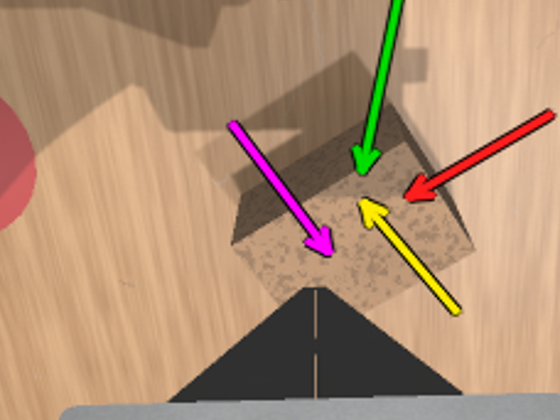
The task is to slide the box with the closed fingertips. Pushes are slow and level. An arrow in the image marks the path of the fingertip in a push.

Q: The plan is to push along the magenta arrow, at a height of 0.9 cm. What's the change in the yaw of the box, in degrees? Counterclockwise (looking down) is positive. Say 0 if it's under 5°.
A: 36
